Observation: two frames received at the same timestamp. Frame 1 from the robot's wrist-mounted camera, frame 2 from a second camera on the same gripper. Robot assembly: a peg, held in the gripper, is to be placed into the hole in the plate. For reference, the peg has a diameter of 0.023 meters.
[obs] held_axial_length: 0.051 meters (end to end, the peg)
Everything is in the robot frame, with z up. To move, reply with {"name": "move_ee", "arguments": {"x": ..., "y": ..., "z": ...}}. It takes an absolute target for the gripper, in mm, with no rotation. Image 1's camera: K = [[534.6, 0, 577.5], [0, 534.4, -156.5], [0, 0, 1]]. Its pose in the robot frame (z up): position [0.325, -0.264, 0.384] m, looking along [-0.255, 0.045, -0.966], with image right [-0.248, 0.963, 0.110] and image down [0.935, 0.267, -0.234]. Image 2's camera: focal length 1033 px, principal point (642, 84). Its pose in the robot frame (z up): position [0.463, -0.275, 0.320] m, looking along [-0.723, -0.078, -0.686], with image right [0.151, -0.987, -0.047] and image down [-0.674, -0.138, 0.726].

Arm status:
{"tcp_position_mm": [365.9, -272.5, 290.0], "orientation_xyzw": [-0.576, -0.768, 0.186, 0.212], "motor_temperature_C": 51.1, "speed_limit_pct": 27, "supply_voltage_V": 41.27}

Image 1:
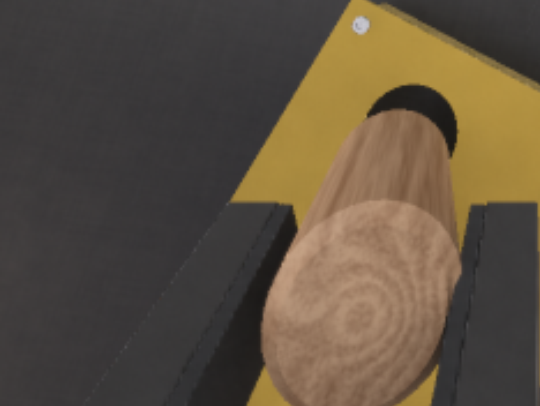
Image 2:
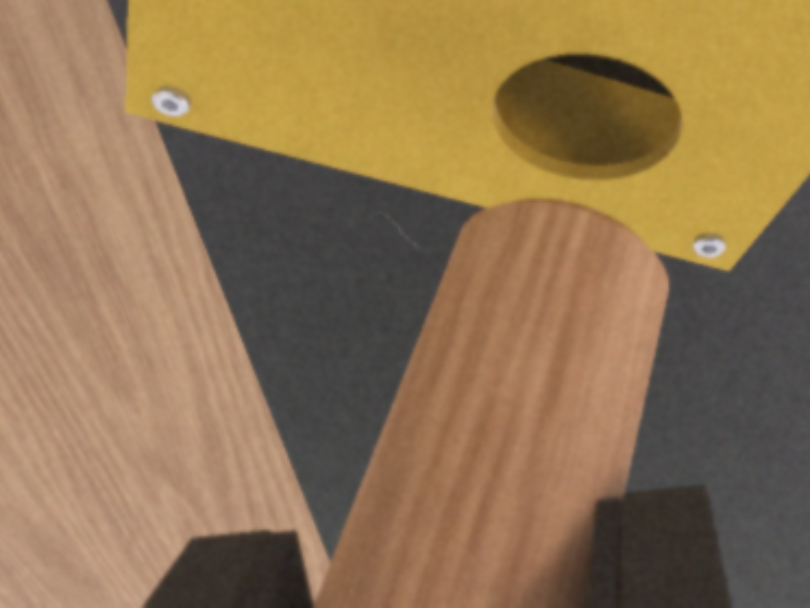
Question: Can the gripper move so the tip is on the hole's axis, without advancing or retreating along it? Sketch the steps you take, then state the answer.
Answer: Now at [365.9, -272.5, 290.0]
Move by [-0.7, -0.5, 0.0]
x: 365.9 - 0.7 = 365.2
y: -272.5 - 0.5 = -273.0
z: 290.0 + 0.0 = 290.0
Answer: {"name": "move_ee", "arguments": {"x": 365.2, "y": -273.0, "z": 290.0}}

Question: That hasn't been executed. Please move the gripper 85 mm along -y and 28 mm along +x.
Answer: {"name": "move_ee", "arguments": {"x": 393.9, "y": -357.5, "z": 290.0}}
